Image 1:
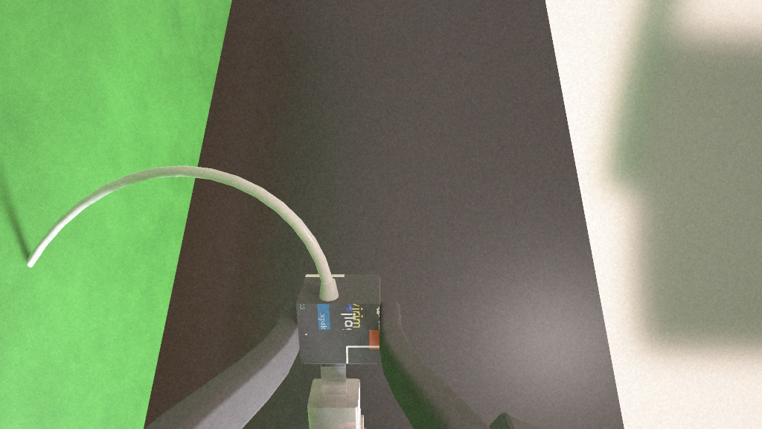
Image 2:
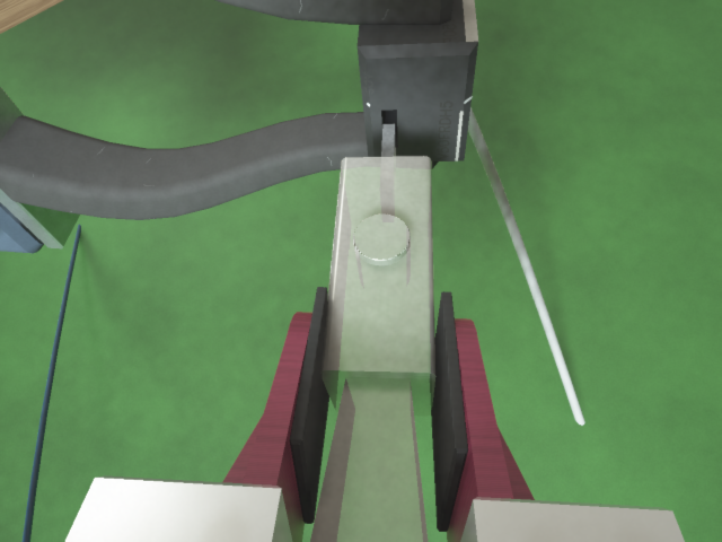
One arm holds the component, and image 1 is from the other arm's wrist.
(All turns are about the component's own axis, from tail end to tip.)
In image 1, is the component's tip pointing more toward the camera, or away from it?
toward
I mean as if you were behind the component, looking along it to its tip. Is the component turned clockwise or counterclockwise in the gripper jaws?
counterclockwise
